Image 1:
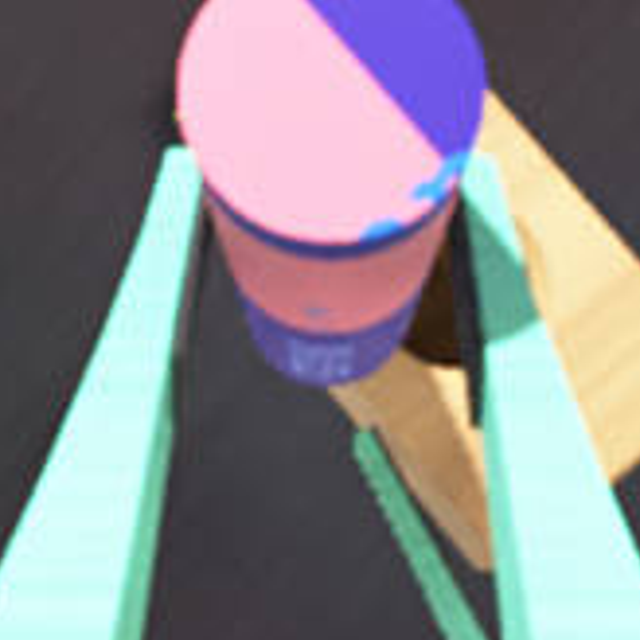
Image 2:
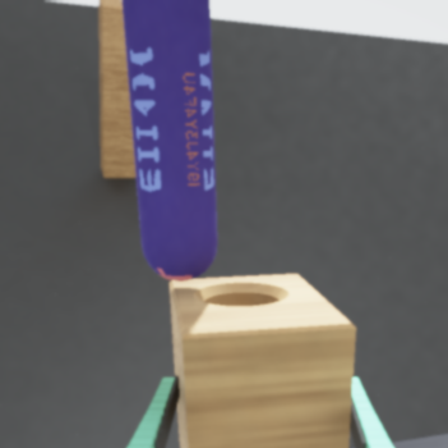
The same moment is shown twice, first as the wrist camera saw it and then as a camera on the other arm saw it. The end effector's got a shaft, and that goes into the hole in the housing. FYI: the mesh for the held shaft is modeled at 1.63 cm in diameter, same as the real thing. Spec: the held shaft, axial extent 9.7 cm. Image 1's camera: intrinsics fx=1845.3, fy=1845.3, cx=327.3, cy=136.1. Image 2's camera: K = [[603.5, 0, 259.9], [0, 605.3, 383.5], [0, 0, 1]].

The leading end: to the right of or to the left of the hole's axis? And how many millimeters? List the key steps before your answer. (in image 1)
Leading end at (328, 315), hole at (455, 289)
Gap along the axis ≈ 2.2 mm
Pushed straight in, it lands at (328, 317)
Its miss has a component of 127.8 px to the left
Scale that way ≈ 9.48 px/mm
Offset = 127.8 / 9.48 = 13.5 mm
Answer: left, 13.5 mm
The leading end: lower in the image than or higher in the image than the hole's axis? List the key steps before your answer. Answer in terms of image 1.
Leading end at (328, 315), hole at (455, 289)
Gap along the axis ≈ 2.2 mm
Pushed straight in, it lands at (328, 317)
Its miss has a component of 27.8 px toward the bottom of the picture
Scale that way ≈ 9.44 px/mm
Offset = 27.8 / 9.44 = 2.9 mm
Answer: lower
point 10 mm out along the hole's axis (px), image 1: (462, 276)
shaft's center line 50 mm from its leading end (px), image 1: (329, 235)
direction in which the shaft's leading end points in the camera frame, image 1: [0.00, 0.22, 0.98]
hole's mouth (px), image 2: (241, 293)
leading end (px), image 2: (181, 279)
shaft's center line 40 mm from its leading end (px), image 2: (170, 75)
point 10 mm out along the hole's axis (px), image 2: (240, 246)
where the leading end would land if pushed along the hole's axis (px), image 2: (182, 289)
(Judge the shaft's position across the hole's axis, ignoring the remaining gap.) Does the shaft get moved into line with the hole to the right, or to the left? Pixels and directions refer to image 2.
right
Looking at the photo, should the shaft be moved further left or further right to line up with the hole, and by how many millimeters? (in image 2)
Further right, 12.9 mm
